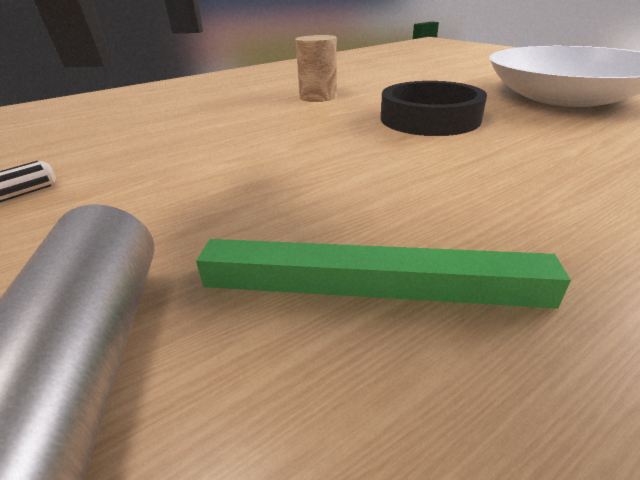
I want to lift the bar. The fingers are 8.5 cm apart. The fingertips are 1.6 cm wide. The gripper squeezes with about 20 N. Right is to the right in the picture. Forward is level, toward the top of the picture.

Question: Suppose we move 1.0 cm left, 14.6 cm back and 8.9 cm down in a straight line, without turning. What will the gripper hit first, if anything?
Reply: The solid steel rod
